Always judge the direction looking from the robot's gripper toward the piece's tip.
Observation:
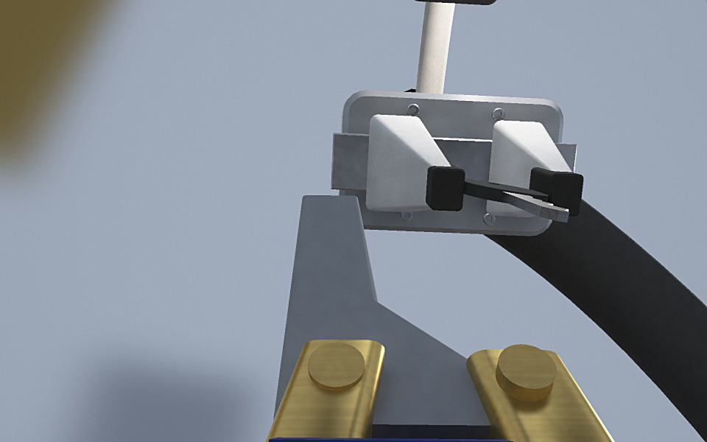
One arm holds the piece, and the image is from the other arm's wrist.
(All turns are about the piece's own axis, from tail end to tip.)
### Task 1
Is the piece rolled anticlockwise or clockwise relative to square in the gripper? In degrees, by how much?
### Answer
Anticlockwise, 7°
